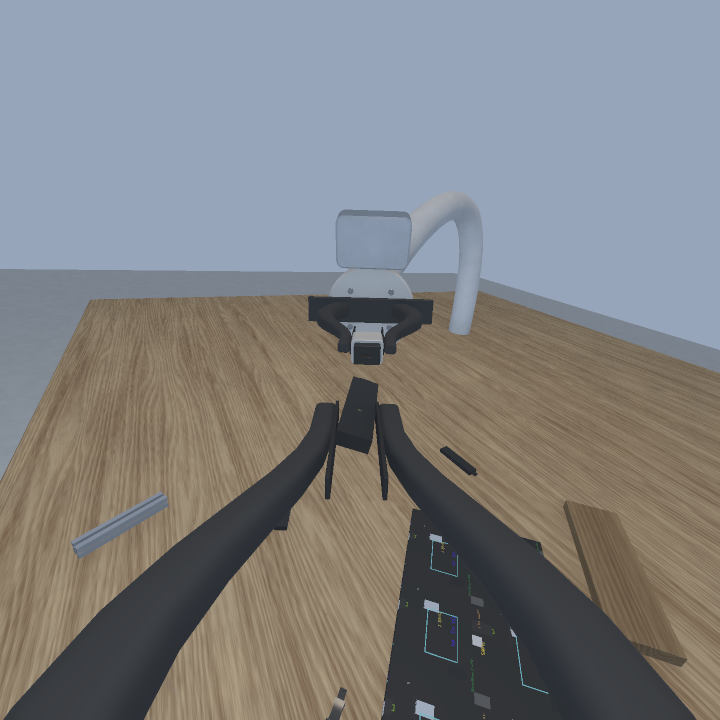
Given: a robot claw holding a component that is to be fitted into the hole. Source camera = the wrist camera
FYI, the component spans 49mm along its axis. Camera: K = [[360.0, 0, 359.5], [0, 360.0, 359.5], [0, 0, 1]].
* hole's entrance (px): [366, 355]
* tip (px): [365, 380]
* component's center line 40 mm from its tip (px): [355, 427]
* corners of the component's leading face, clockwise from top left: [360, 377], [371, 381], [370, 384], [359, 380]
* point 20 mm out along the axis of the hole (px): [366, 369]
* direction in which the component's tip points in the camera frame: [0.09, -0.30, 0.95]
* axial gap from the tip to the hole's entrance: 30 mm
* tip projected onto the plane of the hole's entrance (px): [365, 358]
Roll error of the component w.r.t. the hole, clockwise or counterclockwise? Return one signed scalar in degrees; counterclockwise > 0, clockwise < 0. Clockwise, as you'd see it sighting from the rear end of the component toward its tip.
-15
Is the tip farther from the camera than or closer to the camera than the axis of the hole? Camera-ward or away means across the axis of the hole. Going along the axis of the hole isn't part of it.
farther
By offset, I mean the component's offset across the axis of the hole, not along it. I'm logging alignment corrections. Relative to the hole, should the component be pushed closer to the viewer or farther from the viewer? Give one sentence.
It should be pushed closer to the viewer.
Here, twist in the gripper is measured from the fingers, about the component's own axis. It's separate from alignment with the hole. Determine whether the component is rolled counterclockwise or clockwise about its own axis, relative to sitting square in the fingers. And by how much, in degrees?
clockwise, 15°
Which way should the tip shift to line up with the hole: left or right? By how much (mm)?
right, 1 mm
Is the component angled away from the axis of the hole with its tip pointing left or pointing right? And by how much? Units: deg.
right, 4°
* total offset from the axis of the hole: 2 mm
